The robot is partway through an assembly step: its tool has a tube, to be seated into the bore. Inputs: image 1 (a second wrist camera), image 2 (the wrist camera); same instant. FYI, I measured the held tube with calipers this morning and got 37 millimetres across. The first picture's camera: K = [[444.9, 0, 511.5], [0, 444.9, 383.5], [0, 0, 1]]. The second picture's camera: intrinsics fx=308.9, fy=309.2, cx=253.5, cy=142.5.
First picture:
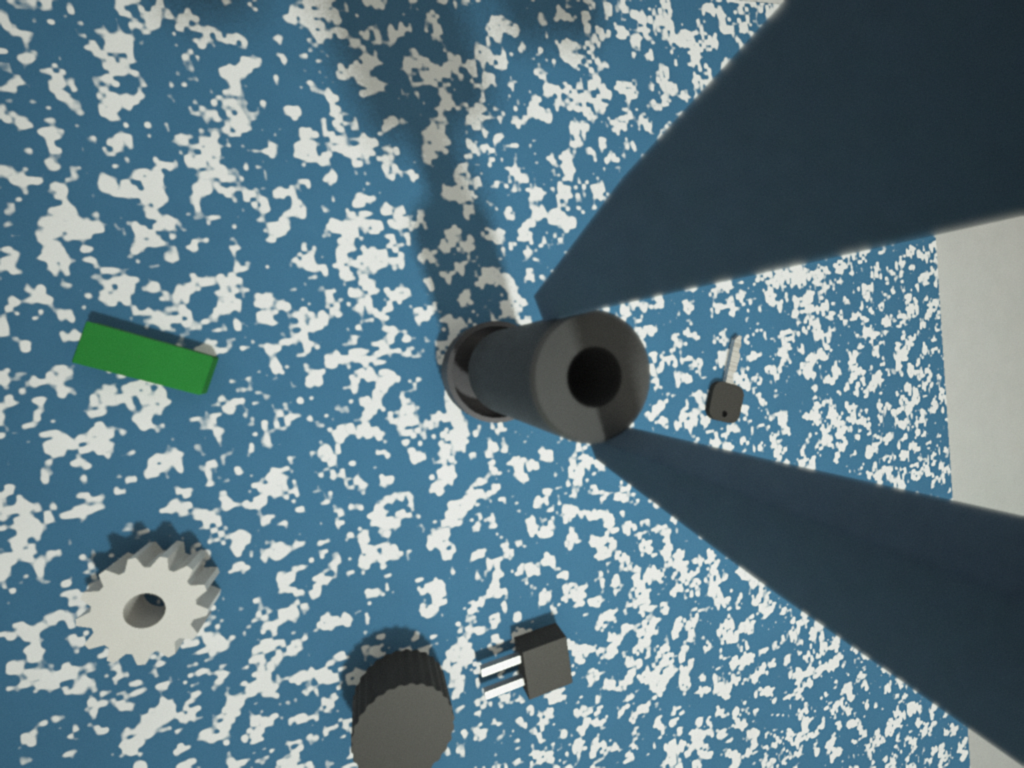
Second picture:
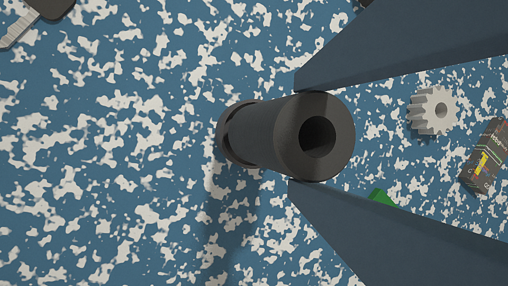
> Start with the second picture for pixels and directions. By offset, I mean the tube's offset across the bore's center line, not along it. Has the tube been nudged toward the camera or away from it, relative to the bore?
Toward it
